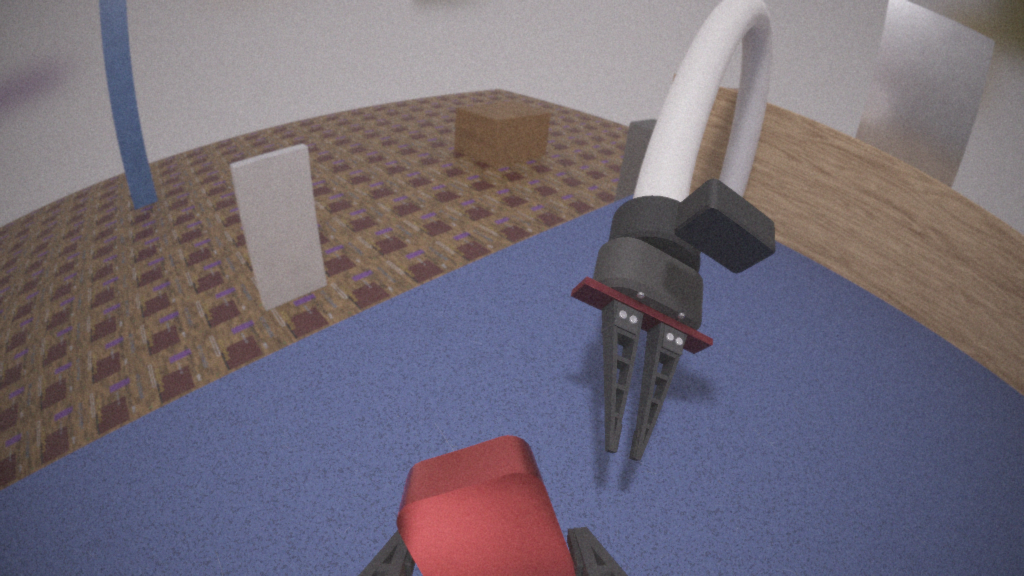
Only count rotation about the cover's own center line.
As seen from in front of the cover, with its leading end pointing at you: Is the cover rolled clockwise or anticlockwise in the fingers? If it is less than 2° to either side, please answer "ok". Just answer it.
clockwise
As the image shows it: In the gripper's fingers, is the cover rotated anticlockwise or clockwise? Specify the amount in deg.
anticlockwise, 19°
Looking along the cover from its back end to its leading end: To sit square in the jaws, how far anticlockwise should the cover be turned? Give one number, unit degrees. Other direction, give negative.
-19
